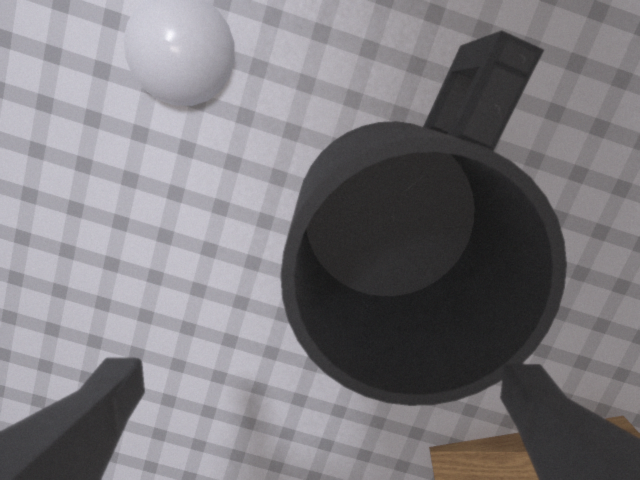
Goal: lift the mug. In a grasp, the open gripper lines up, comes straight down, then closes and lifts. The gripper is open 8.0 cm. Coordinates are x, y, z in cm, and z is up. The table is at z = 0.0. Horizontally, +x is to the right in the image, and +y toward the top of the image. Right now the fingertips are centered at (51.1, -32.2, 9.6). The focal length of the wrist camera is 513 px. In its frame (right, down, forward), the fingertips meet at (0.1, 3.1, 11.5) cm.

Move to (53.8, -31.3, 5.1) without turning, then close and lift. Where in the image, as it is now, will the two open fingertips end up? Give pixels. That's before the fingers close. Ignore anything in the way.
(281, 269) and (545, 273)

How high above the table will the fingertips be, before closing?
5.1 cm

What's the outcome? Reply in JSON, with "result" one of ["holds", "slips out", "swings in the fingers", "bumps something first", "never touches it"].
{"result": "holds"}

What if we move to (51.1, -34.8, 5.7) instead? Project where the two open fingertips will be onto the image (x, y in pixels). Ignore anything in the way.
(194, 384) and (451, 388)

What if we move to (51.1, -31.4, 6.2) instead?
(182, 287) and (464, 291)

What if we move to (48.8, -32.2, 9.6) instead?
(41, 372) and (397, 378)

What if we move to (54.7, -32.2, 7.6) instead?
(310, 335) and (617, 339)
